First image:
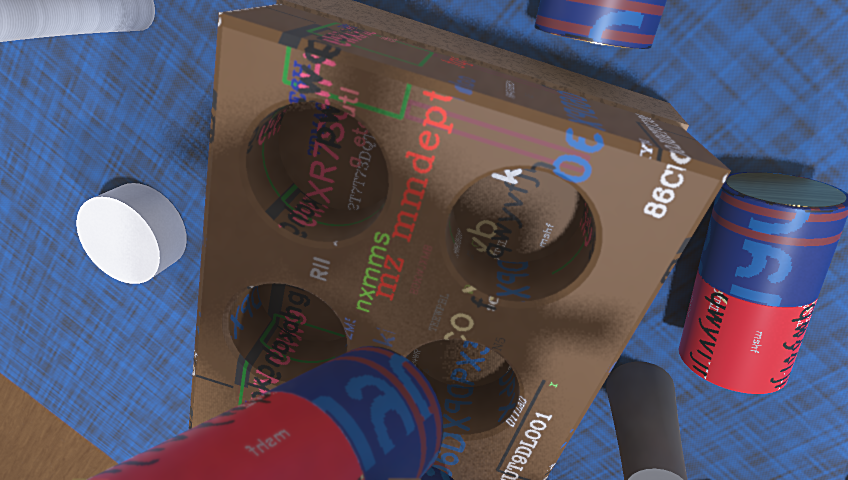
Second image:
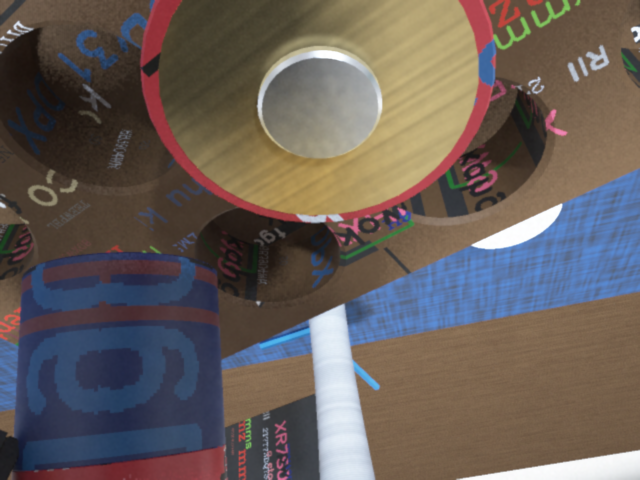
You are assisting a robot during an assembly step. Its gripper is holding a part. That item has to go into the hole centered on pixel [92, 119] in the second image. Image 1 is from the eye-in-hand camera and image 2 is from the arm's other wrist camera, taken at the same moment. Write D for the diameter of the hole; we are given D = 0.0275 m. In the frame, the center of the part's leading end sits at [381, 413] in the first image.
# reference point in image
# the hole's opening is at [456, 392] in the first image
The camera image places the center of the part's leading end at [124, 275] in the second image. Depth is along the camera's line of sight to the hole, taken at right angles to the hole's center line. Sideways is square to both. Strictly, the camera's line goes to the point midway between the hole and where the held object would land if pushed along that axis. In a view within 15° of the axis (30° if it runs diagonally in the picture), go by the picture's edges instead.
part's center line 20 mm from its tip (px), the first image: [312, 464]
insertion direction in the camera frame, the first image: [0.15, -0.45, 0.88]
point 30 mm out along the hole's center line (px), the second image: [22, 279]
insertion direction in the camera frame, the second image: [-0.03, -0.72, 0.69]
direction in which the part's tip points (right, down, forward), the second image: [-0.10, -0.95, 0.28]
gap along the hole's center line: 17 mm
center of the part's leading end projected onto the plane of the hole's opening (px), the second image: [146, 196]
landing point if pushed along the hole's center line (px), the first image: [398, 354]
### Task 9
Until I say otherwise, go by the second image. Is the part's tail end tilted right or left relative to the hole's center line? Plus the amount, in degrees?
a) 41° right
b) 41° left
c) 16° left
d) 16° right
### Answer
d
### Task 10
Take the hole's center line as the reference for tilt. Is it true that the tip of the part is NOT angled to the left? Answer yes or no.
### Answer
no
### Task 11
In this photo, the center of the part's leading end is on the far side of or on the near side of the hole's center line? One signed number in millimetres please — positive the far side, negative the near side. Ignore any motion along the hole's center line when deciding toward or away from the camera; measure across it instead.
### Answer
11
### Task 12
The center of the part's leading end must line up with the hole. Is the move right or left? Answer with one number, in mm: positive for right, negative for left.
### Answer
-11
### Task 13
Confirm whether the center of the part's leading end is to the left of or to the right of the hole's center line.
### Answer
right
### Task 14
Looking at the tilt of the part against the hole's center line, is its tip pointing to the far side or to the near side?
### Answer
near side
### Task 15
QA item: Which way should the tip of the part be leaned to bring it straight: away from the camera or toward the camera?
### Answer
The tip should be leaned 22° away from the camera.
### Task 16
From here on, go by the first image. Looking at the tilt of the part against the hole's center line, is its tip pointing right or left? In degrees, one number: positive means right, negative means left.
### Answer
22
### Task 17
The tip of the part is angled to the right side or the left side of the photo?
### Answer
It is angled to the right side.
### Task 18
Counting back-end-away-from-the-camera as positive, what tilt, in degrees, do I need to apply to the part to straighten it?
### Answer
16 degrees
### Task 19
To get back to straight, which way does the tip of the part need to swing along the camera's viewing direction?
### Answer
Toward the camera
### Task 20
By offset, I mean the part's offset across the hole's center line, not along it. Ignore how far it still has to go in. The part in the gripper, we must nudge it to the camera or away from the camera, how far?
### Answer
Away from the camera, 7 mm.
